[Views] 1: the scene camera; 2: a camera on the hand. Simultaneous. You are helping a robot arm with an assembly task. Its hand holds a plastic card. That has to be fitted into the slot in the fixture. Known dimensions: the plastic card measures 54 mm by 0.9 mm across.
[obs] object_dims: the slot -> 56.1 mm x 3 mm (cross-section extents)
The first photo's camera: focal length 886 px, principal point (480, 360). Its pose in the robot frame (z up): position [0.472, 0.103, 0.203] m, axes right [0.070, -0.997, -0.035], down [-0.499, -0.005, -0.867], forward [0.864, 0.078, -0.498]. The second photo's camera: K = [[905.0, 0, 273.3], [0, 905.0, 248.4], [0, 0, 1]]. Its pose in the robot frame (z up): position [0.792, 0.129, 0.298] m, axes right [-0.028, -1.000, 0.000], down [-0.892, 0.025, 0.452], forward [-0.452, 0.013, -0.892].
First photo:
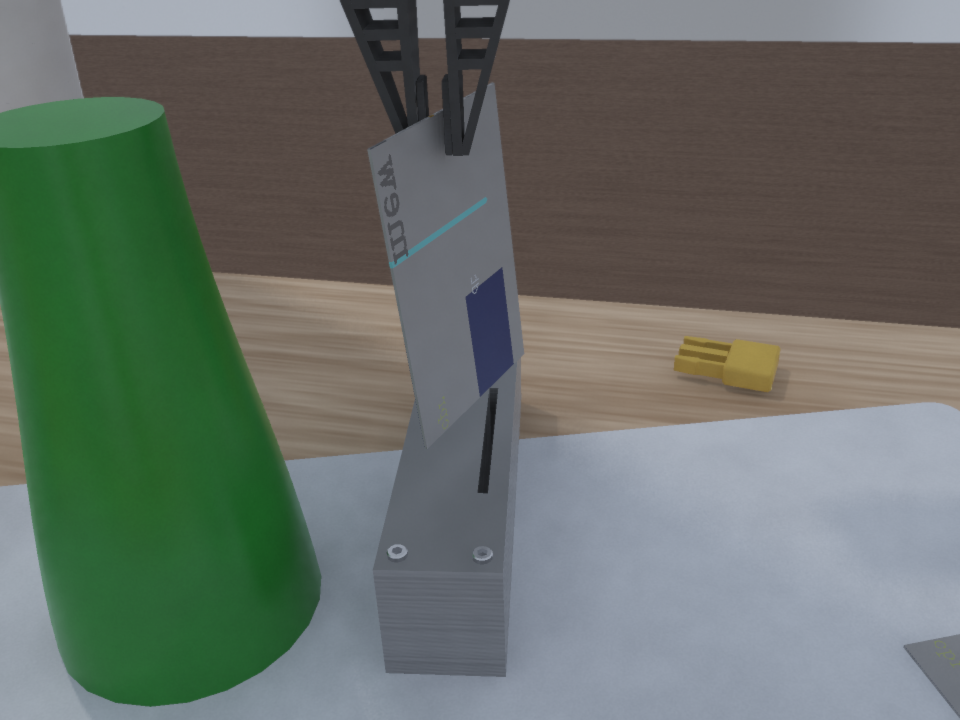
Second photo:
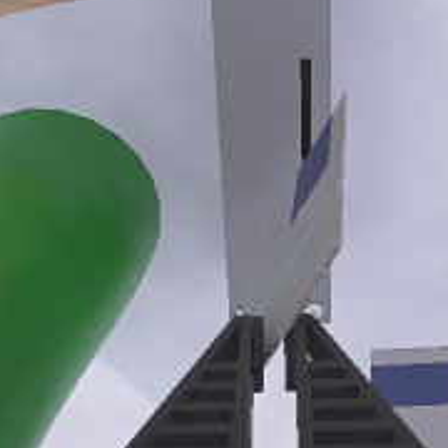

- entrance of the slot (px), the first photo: (488, 435)
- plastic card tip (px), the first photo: (477, 398)
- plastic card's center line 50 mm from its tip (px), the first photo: (455, 245)
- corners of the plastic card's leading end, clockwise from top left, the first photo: (427, 446), (519, 355), (522, 356), (430, 446)
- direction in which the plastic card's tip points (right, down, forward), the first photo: [0.12, 0.85, 0.52]
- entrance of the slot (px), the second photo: (306, 152)
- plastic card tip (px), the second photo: (298, 174)
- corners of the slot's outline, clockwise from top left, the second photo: (300, 58), (310, 58), (312, 237), (302, 237)
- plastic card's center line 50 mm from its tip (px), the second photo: (286, 261)
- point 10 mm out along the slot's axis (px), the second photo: (307, 164)
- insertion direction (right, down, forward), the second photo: [0.00, -0.45, 0.89]
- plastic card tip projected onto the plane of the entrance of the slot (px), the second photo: (297, 155)
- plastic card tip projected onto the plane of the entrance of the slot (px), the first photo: (479, 437)
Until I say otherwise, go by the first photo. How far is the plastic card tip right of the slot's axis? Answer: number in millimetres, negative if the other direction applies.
-3
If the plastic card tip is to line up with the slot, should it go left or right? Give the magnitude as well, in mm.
right, 3 mm
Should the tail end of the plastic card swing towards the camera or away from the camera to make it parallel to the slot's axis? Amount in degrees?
away, 1°
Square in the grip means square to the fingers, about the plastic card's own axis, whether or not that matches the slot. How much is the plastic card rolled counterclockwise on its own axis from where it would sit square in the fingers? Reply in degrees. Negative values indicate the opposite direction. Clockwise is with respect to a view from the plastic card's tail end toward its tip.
-29
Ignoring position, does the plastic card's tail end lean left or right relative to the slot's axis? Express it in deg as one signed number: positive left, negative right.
5
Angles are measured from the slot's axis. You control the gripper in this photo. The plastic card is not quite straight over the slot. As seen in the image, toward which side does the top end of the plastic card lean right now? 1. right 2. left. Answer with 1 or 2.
2
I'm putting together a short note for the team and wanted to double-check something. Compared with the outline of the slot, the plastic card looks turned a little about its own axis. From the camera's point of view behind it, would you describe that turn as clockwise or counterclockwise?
Clockwise
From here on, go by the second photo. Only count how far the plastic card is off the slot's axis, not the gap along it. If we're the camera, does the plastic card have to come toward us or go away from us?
toward us
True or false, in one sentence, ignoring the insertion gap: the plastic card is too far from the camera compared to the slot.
True, it is too far from the camera.
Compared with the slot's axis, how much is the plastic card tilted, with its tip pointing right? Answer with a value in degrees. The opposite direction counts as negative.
5
